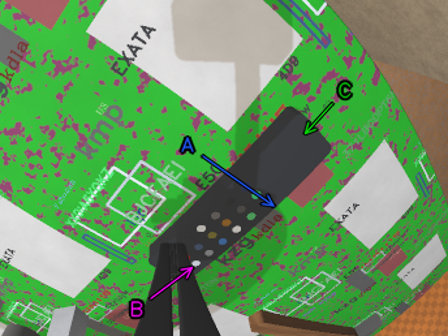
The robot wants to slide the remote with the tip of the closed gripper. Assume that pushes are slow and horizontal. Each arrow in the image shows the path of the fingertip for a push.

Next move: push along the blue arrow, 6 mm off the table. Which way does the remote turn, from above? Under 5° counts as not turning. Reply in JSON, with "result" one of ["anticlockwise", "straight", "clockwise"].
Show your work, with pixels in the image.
The push goes from (202, 156) to (273, 205).
In the image, it goes mostly right.
The center of mass is at (234, 205).
The push's line passes above the center of mass.
Pushing right, above the center of mass, turns it clockwise.
Answer: {"result": "clockwise"}
